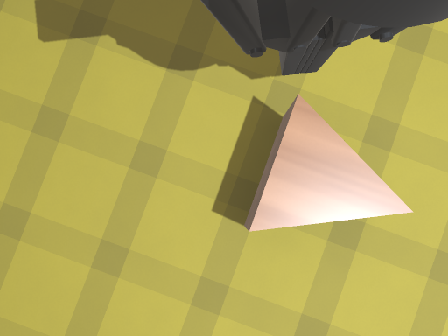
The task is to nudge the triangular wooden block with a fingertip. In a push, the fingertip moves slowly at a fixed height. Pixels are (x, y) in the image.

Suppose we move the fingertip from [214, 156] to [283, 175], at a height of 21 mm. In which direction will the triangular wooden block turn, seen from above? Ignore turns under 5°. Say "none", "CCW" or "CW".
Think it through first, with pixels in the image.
In the image, it goes mostly right.
The center of mass is at [309, 181].
The push's line passes through the center of mass.
Pushing right, through the center of mass, slides it with almost no turn.
Answer: none
